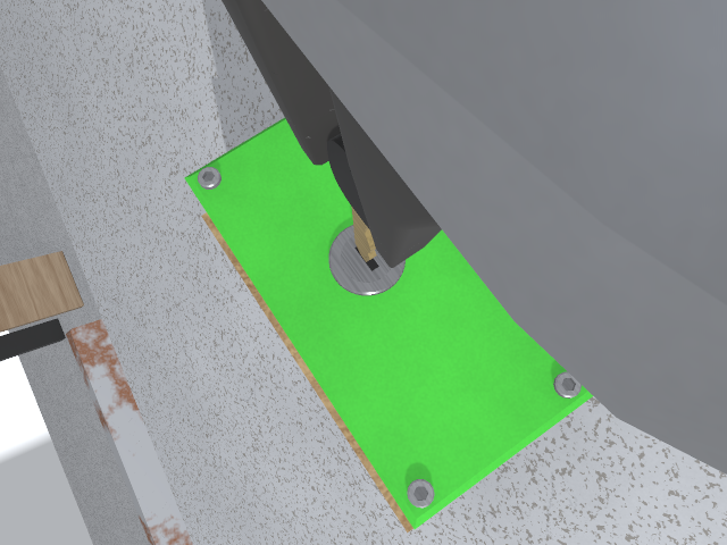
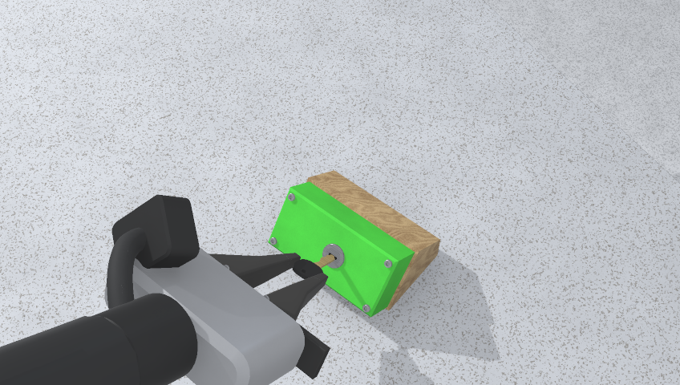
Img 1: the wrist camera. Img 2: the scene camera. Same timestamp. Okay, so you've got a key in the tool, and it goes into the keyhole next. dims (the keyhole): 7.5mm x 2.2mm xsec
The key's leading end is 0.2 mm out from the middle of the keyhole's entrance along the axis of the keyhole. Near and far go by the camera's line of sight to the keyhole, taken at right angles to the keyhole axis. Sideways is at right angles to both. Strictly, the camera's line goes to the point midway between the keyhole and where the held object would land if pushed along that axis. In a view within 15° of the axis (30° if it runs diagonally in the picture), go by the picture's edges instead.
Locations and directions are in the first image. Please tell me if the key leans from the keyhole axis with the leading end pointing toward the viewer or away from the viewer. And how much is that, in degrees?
2.7 deg toward
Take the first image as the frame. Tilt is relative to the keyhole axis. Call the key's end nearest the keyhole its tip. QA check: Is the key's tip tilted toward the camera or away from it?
The tip is tilted 2.7° toward the camera.
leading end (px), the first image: (366, 257)
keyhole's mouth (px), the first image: (367, 257)
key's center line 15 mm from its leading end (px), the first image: (365, 231)
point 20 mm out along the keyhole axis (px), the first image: (364, 226)
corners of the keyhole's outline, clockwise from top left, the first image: (354, 247), (362, 243), (379, 266), (371, 271)
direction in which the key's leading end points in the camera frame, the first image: [0.02, 0.35, 0.94]
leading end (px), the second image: (332, 256)
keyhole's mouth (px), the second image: (332, 256)
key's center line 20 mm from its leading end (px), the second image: (318, 264)
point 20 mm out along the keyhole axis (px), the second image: (318, 262)
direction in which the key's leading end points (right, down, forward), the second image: [0.50, -0.22, 0.84]
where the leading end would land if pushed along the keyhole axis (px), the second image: (332, 256)
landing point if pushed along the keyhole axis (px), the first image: (366, 257)
